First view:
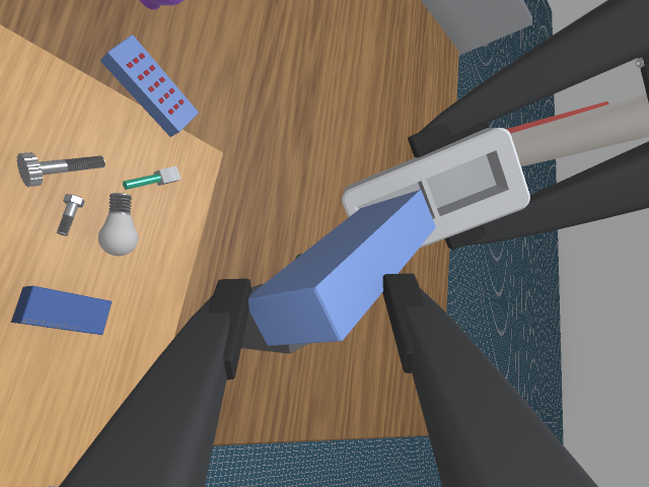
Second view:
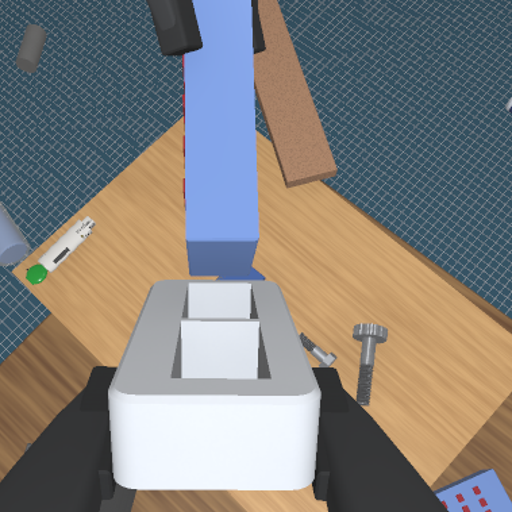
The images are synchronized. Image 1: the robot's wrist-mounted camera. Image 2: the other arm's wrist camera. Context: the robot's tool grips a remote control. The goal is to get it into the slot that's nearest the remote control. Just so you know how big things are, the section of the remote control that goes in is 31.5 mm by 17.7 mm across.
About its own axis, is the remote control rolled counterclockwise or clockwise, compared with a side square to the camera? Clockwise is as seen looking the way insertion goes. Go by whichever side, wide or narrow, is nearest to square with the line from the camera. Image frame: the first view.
clockwise

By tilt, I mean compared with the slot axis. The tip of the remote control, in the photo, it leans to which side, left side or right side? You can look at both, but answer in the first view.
right

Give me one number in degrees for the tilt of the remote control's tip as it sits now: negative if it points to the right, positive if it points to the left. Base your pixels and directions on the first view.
-28°

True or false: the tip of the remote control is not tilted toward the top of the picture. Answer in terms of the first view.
False

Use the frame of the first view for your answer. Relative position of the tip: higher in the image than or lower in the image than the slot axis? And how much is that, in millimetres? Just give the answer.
0 mm

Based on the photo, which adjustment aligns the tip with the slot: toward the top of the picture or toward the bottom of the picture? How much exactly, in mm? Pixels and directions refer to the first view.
0 mm

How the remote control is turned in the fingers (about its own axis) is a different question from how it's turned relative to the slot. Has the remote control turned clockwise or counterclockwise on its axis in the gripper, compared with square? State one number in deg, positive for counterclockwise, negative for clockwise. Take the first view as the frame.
28
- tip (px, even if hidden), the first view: (397, 216)
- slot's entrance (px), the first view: (395, 212)
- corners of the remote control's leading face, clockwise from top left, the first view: (362, 208), (420, 190), (434, 226), (376, 240)
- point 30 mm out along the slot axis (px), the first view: (401, 226)
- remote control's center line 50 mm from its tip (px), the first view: (341, 269)
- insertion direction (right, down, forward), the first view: [0.07, -0.25, 0.97]
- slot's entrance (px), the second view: (219, 298)
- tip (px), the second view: (220, 260)
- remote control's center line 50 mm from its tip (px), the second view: (217, 92)
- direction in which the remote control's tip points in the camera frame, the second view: [0.02, 0.98, -0.20]
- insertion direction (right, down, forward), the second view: [-0.01, 0.94, 0.33]
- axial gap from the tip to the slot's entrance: 11 mm
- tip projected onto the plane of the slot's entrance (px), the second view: (220, 298)
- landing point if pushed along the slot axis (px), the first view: (394, 212)
